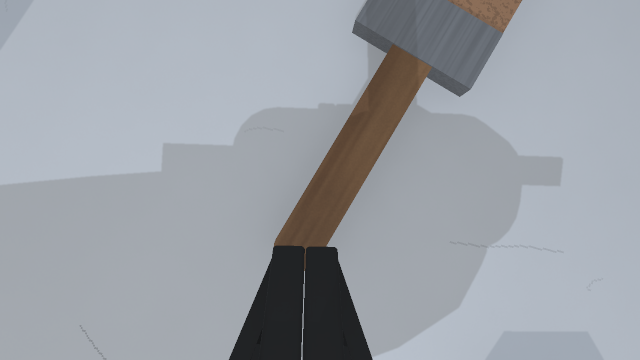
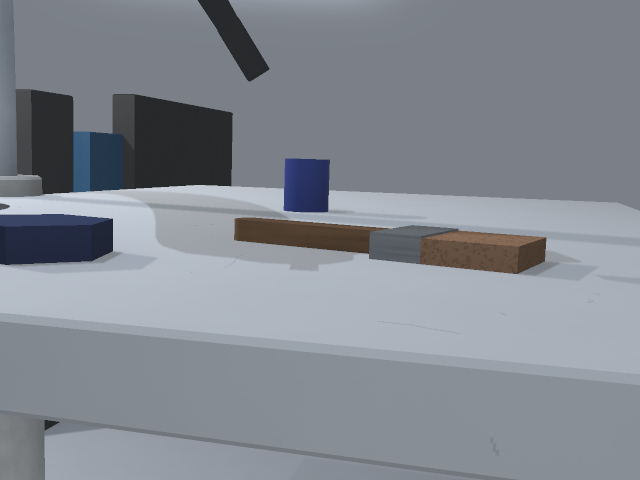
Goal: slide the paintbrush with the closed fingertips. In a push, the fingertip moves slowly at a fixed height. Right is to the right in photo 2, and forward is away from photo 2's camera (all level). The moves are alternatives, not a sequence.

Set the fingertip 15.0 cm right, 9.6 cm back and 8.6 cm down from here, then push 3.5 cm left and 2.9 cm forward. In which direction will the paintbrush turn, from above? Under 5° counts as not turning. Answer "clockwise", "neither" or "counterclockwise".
neither

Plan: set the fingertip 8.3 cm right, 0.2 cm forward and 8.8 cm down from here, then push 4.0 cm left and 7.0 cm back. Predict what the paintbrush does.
It slides, and turns counterclockwise by about 45° (seen from above).

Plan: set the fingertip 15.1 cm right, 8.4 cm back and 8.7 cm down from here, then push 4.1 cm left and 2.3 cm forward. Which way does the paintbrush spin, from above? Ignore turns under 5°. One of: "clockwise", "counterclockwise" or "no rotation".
no rotation
